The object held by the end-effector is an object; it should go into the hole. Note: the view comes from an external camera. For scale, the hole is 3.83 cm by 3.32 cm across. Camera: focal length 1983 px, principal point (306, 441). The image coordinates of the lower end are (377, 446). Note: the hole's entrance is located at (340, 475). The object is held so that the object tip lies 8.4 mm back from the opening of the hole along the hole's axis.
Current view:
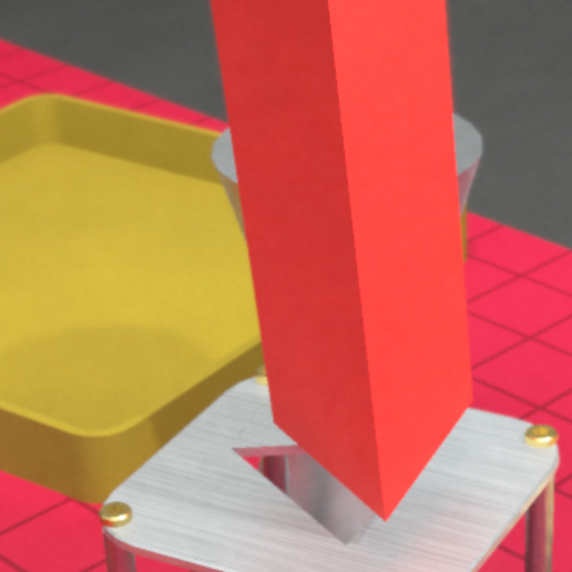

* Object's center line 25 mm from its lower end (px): (363, 324)
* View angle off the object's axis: 53°
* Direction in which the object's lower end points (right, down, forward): [0.11, 0.79, 0.60]
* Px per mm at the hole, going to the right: 5.8
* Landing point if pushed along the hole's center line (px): (378, 489)
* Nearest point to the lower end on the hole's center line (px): (338, 433)
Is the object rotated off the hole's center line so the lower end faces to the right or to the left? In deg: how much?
4° right
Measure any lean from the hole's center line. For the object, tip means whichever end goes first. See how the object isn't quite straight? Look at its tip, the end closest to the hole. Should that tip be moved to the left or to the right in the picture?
Left
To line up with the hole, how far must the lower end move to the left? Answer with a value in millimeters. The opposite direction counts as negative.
6
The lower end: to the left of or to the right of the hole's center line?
Right
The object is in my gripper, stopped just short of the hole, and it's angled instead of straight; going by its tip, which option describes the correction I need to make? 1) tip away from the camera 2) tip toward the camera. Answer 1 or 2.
2
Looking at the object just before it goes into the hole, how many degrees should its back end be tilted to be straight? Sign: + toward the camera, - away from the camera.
-7°
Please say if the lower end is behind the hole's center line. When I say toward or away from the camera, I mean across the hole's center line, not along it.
No
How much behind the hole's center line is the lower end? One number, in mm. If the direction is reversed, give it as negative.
-5
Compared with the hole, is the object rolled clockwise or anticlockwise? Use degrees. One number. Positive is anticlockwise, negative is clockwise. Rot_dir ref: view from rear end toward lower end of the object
0
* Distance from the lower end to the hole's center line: 8 mm
